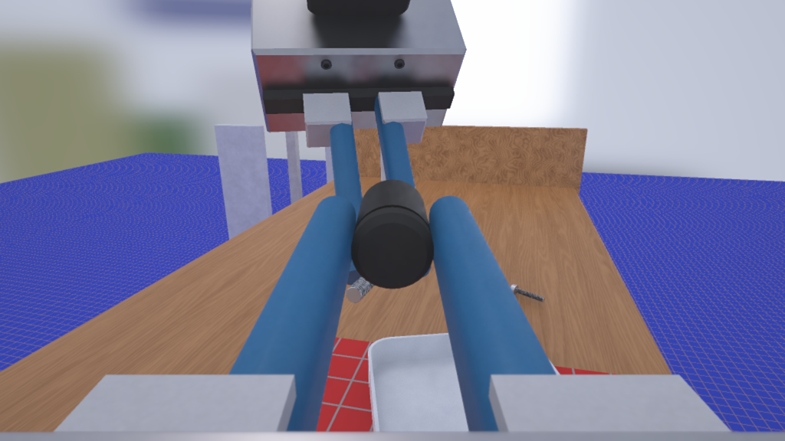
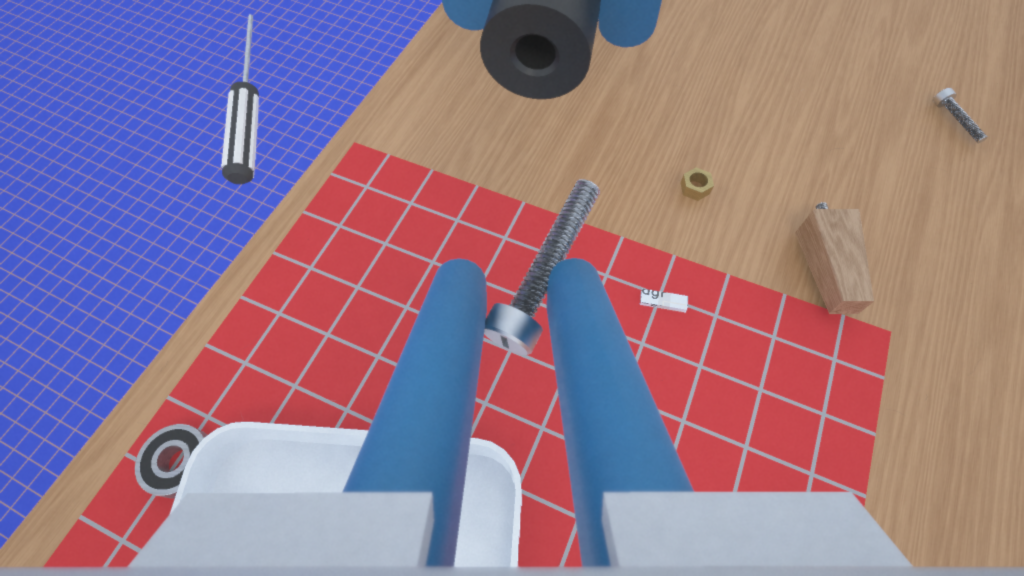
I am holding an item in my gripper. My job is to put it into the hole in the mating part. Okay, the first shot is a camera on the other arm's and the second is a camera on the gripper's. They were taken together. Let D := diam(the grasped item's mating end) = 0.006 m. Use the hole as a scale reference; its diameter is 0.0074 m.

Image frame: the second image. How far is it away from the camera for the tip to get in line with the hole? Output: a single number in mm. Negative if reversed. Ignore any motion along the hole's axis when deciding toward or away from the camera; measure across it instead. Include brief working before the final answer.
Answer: The second image: tip at (588, 187), hole at (534, 55)
The first image: tip at (353, 295), hole at (392, 211)
Let g be the gap along the axis, d the offset away from the second image's camera, and s the offset to the right in the second image
s ≈ 15.5 mm
In the second image it looks 23.1 mm out along the axis: 0.64 g + 0.76 d - 0.08 s = 23.1
In the first image it looks -28.4 mm out along the axis: 0.32 g - 0.95 d - 0.07 s = -28.4
Solving: g = 2.8 mm, d = 29.7 mm
=> -29.7

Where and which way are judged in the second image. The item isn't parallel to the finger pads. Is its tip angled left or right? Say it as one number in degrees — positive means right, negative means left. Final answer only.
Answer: +27

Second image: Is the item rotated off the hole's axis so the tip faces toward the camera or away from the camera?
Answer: Toward

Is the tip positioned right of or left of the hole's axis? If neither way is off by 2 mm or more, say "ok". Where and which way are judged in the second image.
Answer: Right

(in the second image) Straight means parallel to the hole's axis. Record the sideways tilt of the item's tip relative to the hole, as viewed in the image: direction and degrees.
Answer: Right, 16°

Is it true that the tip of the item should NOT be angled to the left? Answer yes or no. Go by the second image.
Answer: no
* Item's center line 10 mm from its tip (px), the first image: (363, 285)
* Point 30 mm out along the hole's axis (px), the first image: (392, 185)
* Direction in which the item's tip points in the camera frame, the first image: [-0.29, 0.20, -0.94]
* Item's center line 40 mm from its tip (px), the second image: (504, 342)
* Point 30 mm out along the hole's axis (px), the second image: (501, 185)
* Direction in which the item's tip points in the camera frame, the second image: [0.46, -0.83, 0.31]
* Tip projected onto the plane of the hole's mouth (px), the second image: (589, 177)
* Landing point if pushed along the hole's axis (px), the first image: (352, 299)

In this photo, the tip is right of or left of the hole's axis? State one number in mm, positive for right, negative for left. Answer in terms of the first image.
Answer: -9.6

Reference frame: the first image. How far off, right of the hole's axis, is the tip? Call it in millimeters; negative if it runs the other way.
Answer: -9.6
